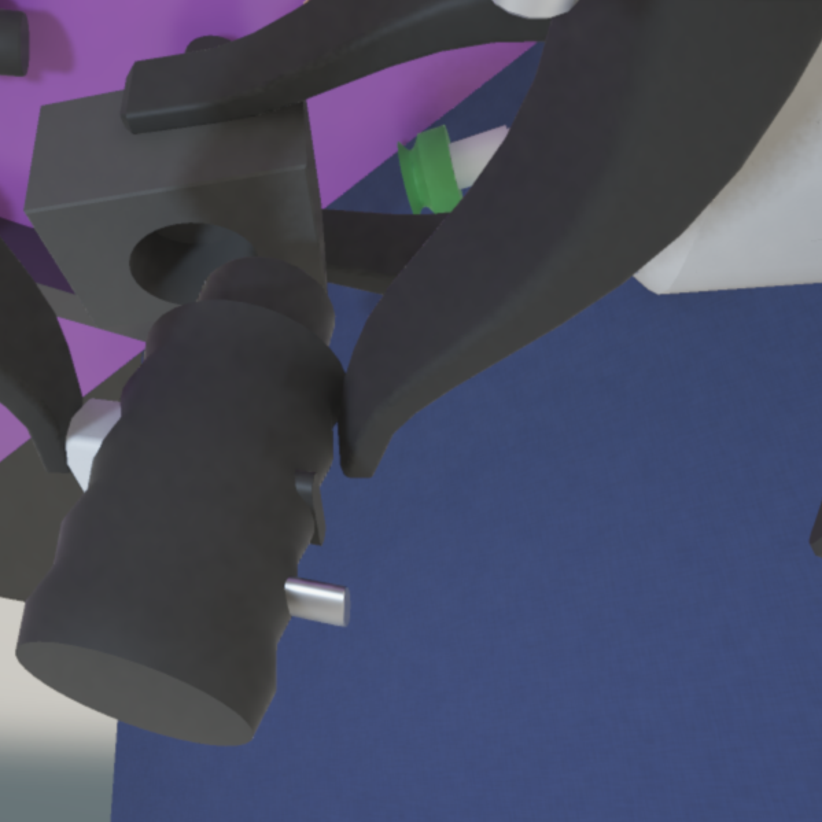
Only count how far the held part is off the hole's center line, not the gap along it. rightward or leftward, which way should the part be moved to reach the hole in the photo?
leftward

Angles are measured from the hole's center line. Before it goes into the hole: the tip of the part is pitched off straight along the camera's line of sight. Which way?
Away from the lens

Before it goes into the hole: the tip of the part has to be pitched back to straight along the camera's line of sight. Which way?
Toward the lens

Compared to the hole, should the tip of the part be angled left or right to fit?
Left.

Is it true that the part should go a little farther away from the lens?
Yes

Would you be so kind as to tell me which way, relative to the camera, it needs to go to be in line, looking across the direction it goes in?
Away from the camera
